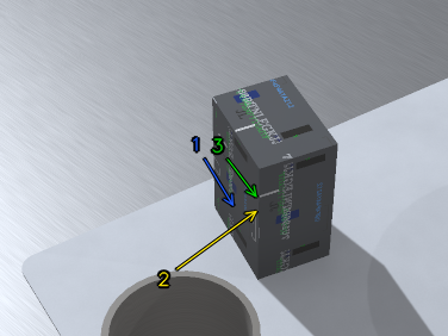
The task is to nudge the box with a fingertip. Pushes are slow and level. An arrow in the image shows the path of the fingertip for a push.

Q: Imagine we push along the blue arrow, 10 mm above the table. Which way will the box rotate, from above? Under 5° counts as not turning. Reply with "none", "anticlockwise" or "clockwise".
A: anticlockwise
